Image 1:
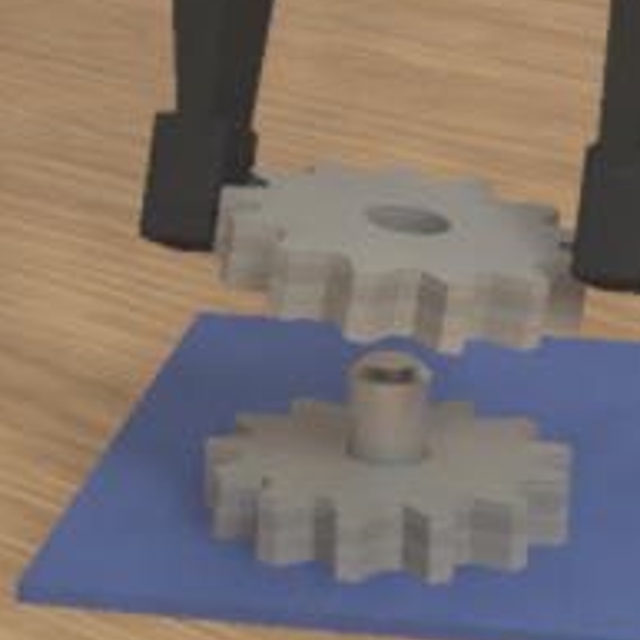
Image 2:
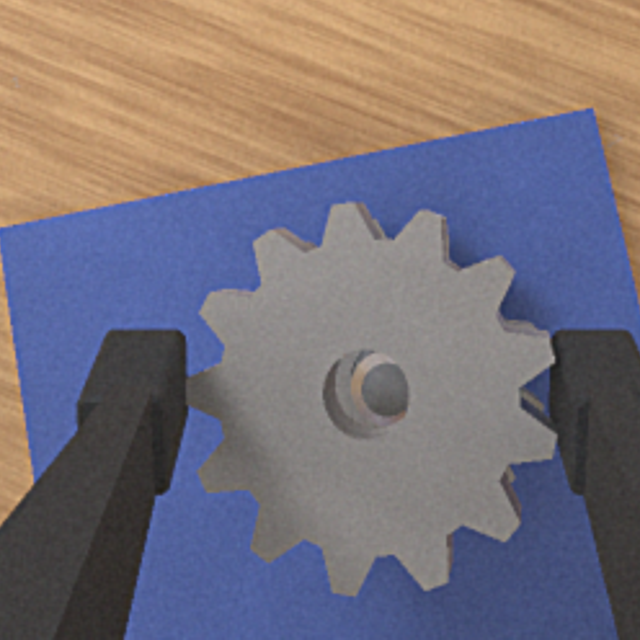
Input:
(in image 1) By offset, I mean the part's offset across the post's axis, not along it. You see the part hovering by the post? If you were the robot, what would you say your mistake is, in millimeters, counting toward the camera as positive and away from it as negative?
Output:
+2 mm
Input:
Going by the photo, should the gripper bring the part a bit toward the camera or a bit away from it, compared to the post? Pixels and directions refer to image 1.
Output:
A bit away from the camera, 2 mm.
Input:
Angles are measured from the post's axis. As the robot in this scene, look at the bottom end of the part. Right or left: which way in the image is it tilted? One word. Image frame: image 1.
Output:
left
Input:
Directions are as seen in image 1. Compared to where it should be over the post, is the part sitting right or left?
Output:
right
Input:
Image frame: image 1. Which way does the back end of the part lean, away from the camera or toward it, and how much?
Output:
Toward the camera, 2.1 degrees.
